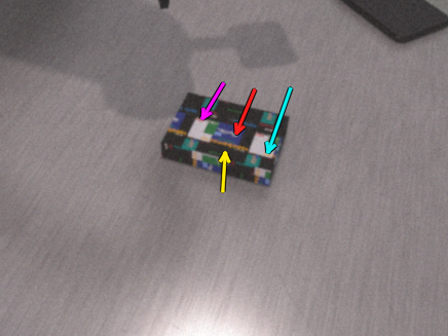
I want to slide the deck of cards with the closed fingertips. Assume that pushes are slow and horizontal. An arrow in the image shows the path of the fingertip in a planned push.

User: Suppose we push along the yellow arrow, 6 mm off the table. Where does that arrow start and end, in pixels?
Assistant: From (222, 191) to (225, 153)

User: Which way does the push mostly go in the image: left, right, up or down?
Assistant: up

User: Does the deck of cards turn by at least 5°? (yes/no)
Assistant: no
